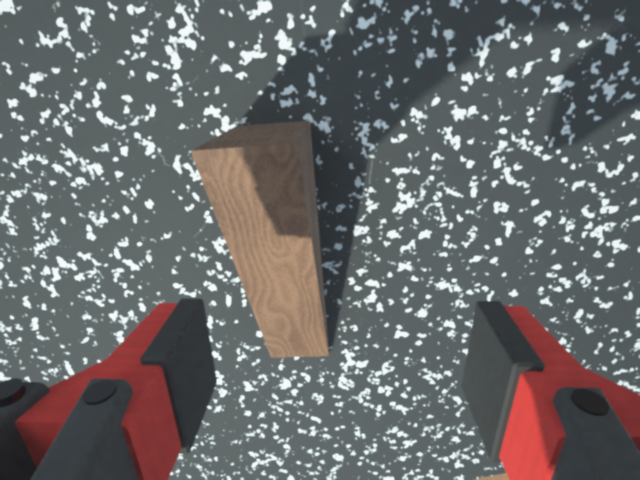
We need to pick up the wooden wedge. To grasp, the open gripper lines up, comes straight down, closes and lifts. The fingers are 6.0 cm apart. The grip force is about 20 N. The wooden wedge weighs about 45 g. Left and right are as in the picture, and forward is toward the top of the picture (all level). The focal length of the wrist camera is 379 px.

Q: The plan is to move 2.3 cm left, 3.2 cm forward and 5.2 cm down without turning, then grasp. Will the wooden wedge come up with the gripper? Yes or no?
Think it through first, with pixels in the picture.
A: Open fingertips: (178, 159) and (361, 157)
Their height above the table: 2.1 cm
Way in: clear.
The fingers overlap it by 2.6 cm from their tips.
Width at the pads: 2.8 cm
Once gripped, the pads press on it head-on.
Weight: about 45 g
Center of mass: (278, 234), 3.1 cm horizontally from the middle of where it's gripped
The pads can hold that.
Answer: Yes

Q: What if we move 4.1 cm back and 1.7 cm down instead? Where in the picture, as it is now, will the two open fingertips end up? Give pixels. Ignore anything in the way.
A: (242, 408) and (430, 412)
